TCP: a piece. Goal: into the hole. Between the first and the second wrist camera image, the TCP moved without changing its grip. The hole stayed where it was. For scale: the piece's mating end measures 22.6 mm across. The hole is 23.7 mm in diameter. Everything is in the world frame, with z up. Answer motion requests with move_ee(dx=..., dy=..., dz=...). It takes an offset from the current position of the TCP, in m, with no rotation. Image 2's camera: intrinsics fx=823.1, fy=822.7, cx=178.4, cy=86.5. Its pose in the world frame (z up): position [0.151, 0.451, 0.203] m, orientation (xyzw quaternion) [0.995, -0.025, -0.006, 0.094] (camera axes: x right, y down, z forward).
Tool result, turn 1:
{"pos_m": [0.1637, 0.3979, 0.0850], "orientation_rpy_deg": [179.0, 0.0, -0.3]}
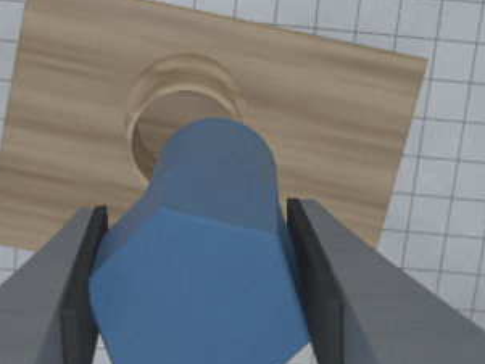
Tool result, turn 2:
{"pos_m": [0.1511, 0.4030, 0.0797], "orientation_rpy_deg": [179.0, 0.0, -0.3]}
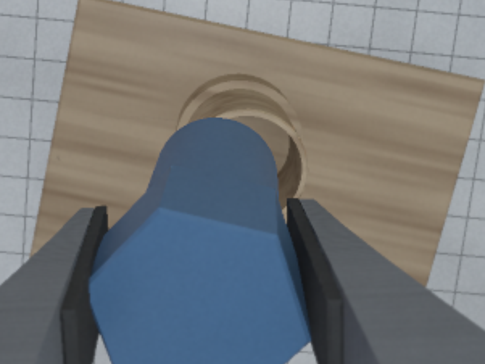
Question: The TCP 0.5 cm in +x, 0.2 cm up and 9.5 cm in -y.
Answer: move_ee(dx=0.0050, dy=-0.0950, dz=0.0020)
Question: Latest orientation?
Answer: [179.0, 0.0, -0.3]
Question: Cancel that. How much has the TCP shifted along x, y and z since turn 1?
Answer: [-0.0126, 0.0051, -0.0053]
